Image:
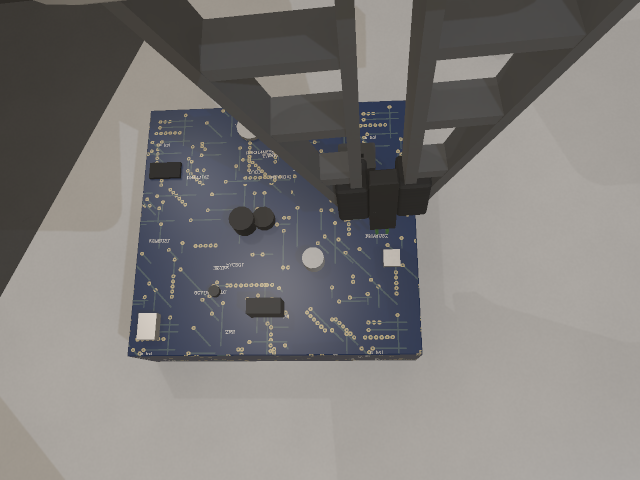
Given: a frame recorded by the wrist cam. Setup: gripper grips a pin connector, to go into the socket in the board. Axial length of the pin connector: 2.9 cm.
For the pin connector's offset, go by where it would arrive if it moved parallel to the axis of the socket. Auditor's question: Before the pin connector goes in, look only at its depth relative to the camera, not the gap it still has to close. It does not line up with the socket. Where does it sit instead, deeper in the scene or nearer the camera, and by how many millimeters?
Nearer the camera, 21.8 mm

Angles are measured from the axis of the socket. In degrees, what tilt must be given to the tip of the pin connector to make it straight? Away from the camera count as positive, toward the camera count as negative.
+7°

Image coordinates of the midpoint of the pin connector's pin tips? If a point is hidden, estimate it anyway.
[381, 232]

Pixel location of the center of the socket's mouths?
[356, 155]

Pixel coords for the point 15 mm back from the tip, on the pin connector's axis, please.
[382, 206]

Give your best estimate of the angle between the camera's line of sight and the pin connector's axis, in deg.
24 degrees

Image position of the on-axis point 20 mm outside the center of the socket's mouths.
[355, 119]

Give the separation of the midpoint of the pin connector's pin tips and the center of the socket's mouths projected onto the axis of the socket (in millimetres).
1.5 mm

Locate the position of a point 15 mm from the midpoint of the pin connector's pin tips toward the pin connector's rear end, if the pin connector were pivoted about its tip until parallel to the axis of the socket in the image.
[383, 213]

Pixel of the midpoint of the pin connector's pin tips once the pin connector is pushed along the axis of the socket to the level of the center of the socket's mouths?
[381, 234]
